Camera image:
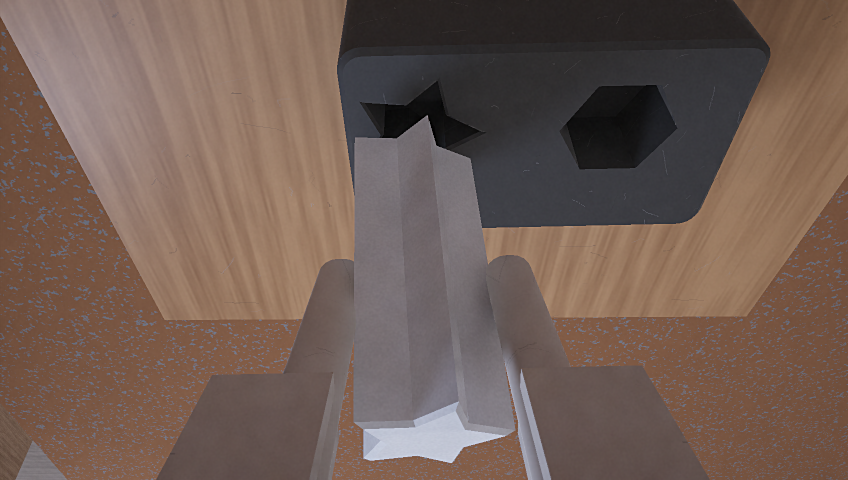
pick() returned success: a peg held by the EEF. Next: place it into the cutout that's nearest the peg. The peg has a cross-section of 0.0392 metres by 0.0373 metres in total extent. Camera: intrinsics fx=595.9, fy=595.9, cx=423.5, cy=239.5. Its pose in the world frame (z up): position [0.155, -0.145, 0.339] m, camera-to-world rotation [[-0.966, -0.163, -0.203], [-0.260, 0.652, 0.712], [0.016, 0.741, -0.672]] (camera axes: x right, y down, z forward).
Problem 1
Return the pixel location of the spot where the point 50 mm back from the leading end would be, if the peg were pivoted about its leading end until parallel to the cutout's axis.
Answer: (408, 276)

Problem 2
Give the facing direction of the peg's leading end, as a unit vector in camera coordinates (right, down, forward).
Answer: [-0.07, -0.79, 0.61]

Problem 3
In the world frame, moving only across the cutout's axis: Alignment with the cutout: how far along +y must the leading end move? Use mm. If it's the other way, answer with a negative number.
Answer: -4.4

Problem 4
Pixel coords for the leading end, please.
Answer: (408, 159)

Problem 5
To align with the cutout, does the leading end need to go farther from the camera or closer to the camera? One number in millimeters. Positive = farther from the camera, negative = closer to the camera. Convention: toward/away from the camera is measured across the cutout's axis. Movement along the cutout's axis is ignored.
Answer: -3.7

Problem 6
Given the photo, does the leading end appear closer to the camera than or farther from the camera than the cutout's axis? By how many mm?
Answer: farther, 3.7 mm

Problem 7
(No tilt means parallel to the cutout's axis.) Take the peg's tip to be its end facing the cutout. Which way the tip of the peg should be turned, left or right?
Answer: It should be turned to the right.

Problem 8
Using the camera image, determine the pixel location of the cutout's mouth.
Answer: (418, 134)

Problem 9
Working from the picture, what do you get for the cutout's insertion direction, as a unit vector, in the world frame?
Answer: [0.00, 0.00, -1.00]

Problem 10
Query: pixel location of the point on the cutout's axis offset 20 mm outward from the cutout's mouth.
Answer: (418, 173)

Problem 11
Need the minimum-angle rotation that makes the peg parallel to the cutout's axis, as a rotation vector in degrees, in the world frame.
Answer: [3, 4, 0]

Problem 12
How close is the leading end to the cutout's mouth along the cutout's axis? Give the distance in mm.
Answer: 8.7 mm

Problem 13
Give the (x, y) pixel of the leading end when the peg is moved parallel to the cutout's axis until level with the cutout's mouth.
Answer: (408, 143)

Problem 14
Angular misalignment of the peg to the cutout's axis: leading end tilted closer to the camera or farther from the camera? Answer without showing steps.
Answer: closer
